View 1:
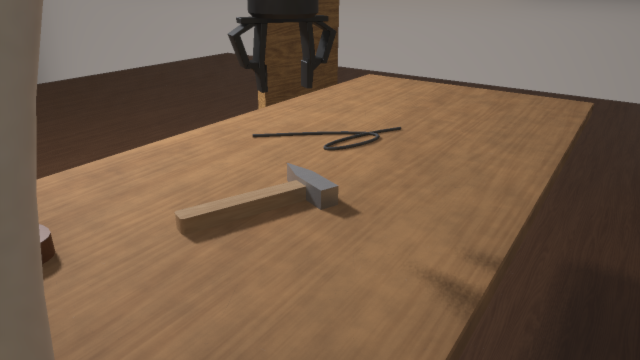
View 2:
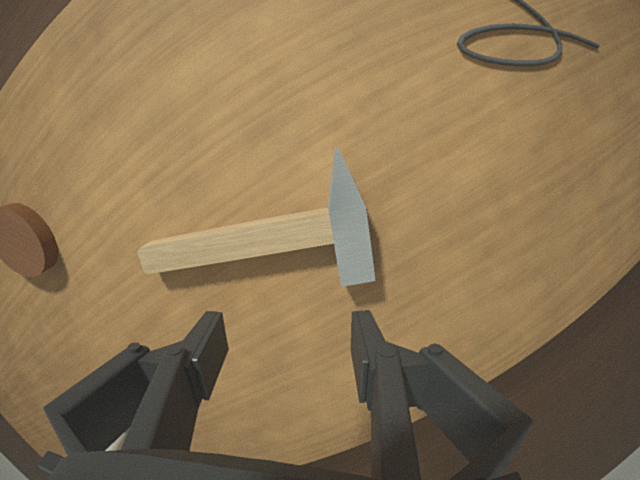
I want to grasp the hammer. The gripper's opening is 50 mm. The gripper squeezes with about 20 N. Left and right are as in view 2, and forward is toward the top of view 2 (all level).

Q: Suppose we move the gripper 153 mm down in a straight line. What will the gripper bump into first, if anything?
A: The hammer
